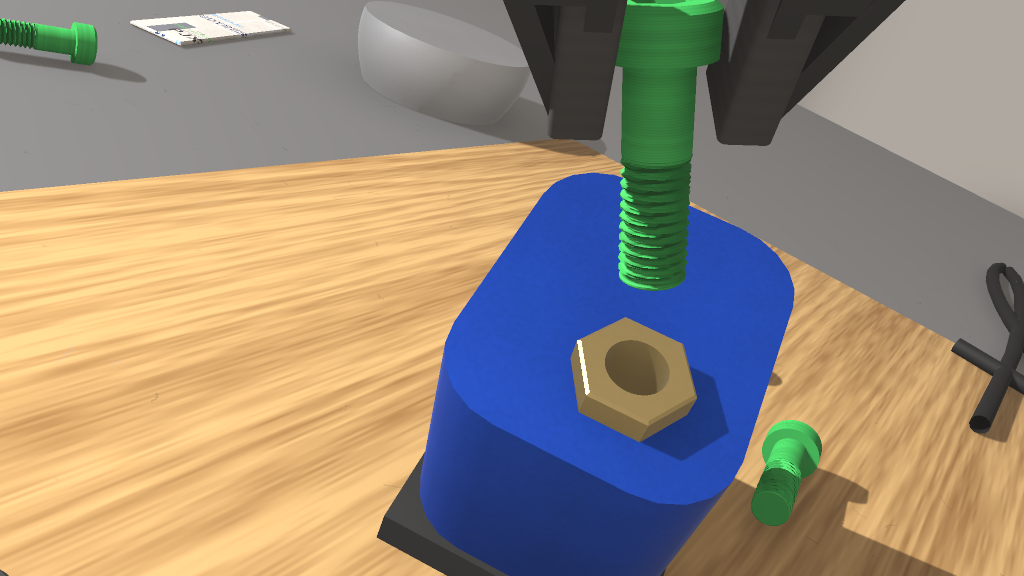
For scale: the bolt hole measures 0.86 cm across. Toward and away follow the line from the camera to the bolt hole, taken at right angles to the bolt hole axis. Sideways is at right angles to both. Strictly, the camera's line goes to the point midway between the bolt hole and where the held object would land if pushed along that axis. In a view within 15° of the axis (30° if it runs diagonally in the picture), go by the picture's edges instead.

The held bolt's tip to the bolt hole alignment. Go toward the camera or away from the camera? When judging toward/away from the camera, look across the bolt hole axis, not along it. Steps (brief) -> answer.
Leading end at [651, 277], bolt hole at [637, 367]
Gap along the axis ≈ 13.9 mm
Pushed straight in, it lands at [620, 346]
Its miss has a component of 11.6 px away from the camera
Scale that way ≈ 5.98 px/mm
Offset = 11.6 / 5.98 = 1.9 mm
Answer: Toward
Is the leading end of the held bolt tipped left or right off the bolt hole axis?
Right
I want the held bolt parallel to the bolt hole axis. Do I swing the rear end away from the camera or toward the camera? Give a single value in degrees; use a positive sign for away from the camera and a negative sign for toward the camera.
-18
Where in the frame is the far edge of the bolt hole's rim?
[647, 344]
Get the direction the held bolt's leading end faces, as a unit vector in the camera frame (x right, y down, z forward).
[0.04, 0.90, 0.44]
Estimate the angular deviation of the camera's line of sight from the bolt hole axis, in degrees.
39
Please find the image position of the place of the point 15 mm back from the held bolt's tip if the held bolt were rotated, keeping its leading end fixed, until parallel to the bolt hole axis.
[693, 184]
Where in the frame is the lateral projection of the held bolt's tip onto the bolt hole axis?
[670, 298]
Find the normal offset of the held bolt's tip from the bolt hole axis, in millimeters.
3.6
